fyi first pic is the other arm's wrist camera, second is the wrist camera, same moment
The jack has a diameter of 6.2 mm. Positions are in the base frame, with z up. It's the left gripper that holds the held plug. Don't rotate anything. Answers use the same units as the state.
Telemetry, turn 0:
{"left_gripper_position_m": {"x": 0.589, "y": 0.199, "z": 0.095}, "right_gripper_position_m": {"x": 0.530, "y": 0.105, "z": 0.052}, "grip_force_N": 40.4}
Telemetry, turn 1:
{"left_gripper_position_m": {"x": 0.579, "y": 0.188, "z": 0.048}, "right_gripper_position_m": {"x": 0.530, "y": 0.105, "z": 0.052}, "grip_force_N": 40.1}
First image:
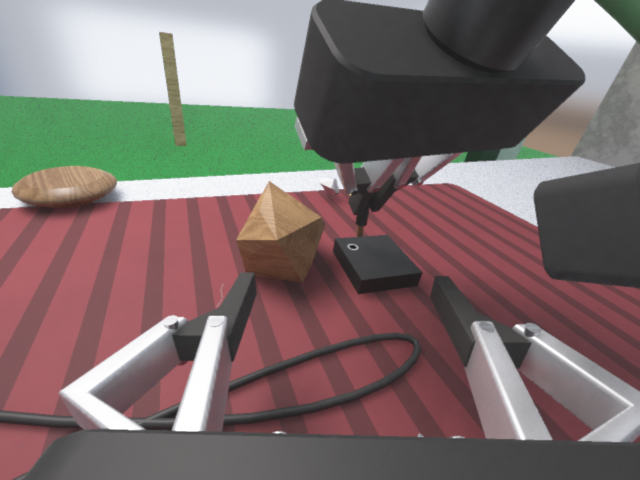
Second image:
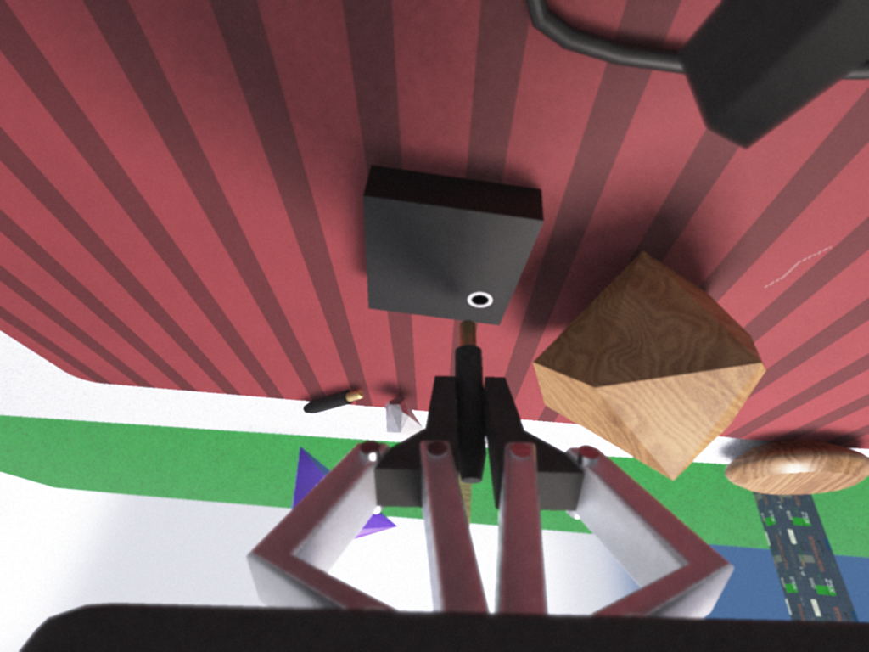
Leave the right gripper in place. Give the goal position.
{"x": 0.530, "y": 0.105, "z": 0.052}
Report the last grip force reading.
40.1 N
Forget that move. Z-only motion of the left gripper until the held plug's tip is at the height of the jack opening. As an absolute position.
{"x": 0.579, "y": 0.188, "z": 0.038}
